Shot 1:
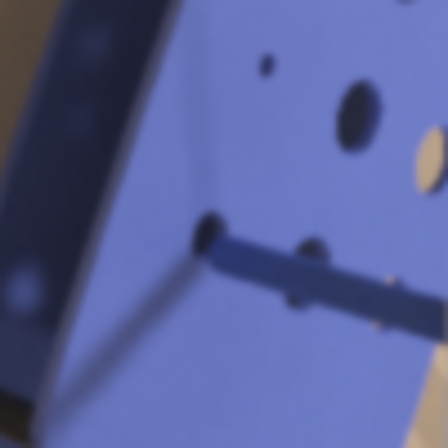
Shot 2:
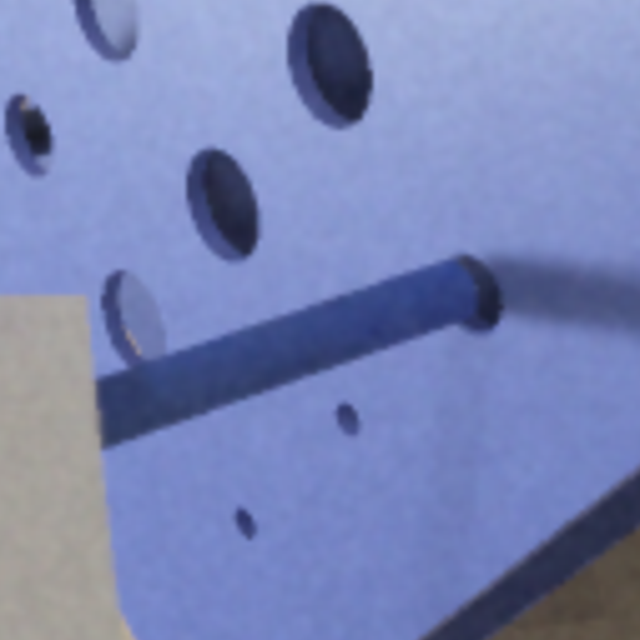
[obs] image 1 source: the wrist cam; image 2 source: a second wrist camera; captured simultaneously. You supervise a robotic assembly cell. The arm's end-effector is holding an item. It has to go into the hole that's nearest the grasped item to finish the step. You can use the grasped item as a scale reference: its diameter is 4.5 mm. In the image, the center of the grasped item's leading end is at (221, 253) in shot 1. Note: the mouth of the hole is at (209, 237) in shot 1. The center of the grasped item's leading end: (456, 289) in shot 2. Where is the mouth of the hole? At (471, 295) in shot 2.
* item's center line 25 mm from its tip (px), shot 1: (409, 311)
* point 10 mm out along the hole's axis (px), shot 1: (280, 258)
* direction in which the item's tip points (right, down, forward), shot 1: [-0.82, -0.22, 0.53]
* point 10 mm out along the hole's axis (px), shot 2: (359, 334)
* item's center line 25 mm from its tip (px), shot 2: (160, 393)
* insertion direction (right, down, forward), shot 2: [0.86, -0.26, 0.43]
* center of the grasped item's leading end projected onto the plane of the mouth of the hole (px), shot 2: (477, 282)
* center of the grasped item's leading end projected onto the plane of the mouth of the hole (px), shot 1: (208, 249)
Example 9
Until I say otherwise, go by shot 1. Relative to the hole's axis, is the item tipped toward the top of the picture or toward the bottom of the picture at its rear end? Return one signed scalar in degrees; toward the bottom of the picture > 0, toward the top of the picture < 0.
0
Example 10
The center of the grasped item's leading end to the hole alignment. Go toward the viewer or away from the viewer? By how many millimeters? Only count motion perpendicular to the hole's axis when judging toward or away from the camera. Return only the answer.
toward, 0.3 mm
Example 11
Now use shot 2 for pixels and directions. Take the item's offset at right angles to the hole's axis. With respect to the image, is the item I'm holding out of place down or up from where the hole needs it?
up
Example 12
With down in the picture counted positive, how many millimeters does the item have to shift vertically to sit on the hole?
0.7 mm
